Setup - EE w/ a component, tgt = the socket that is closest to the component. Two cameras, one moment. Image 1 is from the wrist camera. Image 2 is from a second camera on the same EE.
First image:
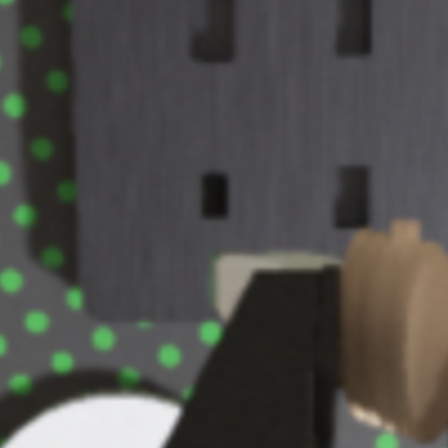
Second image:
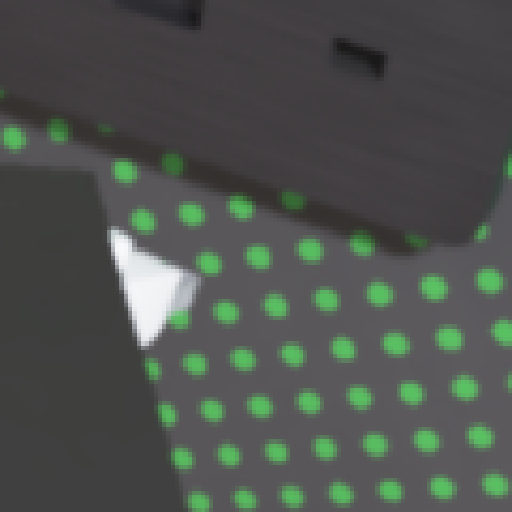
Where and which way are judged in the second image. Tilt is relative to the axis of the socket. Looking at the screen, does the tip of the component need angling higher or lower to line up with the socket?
Higher
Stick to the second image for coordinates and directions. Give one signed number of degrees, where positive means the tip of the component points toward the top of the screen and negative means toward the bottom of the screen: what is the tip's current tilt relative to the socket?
-23
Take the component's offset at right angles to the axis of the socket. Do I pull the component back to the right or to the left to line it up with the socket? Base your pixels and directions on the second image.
left
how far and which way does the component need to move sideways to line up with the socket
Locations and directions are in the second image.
0.9 mm left
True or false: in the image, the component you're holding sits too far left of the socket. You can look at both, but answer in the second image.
False
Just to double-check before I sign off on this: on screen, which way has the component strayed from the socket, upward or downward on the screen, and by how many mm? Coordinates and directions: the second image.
Upward, 2.8 mm
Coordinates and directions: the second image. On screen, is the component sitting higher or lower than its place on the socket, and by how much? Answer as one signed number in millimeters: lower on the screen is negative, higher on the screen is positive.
+2.8 mm
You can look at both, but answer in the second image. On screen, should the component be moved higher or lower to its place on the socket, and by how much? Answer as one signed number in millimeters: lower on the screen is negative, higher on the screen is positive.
-2.8 mm
